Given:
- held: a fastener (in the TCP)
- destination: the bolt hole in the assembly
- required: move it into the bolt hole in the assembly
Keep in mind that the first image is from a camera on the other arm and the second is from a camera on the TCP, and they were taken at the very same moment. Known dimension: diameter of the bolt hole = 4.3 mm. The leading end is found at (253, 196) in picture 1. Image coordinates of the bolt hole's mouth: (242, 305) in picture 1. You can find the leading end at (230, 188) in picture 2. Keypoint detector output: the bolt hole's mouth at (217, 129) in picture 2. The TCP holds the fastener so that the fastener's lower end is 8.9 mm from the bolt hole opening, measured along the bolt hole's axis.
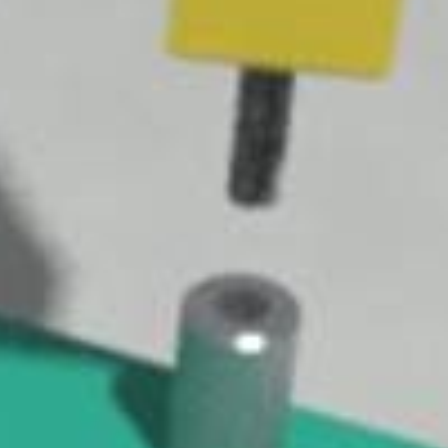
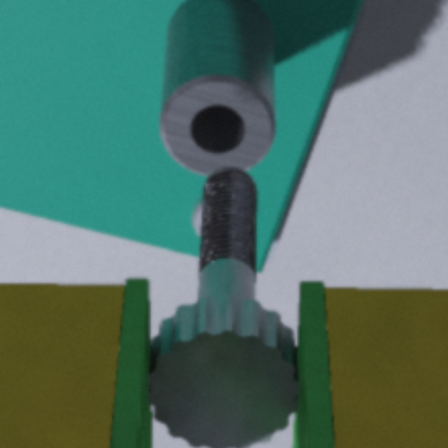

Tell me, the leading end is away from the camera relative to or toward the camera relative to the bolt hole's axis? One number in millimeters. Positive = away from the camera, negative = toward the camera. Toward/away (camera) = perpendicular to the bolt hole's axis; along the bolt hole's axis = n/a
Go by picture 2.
-0.1

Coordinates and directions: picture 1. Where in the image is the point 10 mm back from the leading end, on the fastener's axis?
(267, 76)

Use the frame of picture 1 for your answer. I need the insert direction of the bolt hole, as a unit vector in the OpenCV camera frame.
[0.00, 0.73, 0.68]

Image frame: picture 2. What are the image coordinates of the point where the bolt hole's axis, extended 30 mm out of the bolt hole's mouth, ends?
(211, 364)

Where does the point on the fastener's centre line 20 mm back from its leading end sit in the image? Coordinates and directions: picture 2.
(224, 352)

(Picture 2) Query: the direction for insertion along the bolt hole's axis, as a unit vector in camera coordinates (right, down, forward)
[-0.01, -0.60, 0.80]

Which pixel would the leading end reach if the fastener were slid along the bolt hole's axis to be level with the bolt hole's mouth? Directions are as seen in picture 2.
(231, 128)

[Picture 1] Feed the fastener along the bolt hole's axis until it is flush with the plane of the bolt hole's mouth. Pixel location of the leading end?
(241, 297)

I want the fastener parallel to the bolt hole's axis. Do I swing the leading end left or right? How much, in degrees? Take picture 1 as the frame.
0°
